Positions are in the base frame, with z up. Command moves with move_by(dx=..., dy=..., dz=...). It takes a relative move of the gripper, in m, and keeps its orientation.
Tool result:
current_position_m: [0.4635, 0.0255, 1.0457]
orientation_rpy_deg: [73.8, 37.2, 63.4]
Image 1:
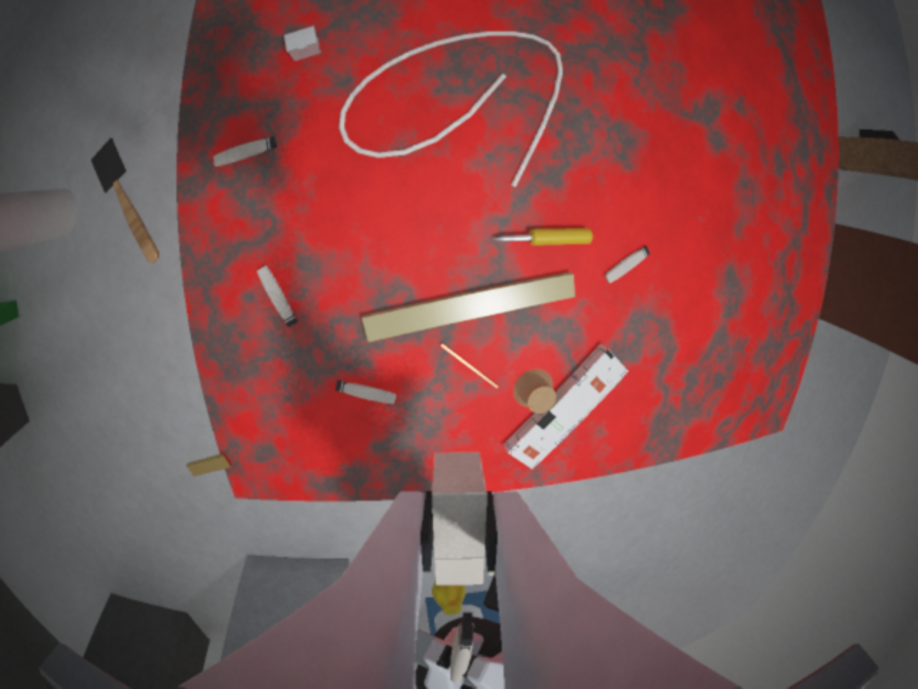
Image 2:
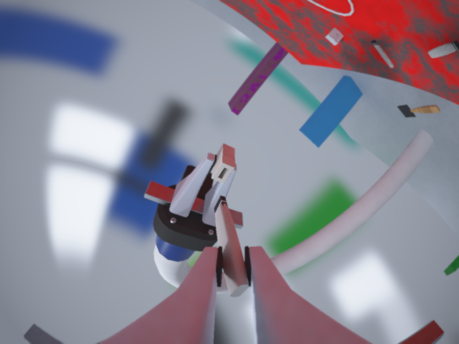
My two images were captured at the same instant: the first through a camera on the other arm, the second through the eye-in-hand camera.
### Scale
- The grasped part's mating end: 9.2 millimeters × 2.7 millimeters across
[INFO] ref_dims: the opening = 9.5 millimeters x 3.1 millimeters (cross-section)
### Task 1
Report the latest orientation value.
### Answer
[73.8, 37.2, 63.4]

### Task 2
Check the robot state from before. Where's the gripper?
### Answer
[0.4635, 0.0255, 1.0457]
